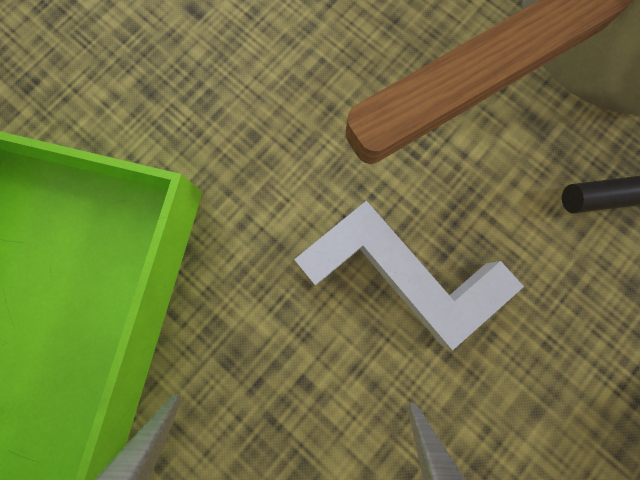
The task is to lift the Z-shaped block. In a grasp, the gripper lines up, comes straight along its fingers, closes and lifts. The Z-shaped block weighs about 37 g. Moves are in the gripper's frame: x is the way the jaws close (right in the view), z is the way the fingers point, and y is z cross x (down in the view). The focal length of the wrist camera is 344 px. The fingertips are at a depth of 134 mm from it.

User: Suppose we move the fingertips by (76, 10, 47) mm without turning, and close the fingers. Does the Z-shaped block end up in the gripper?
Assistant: No
